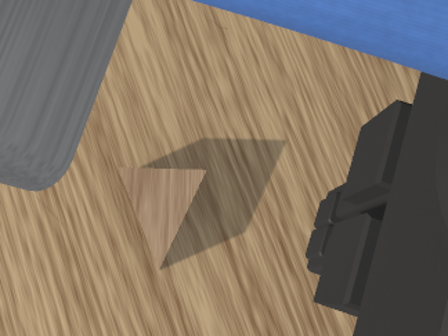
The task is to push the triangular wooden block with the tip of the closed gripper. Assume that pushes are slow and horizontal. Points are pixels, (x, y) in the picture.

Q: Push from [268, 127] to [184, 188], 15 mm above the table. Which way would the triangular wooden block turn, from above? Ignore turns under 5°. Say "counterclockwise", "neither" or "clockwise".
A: neither
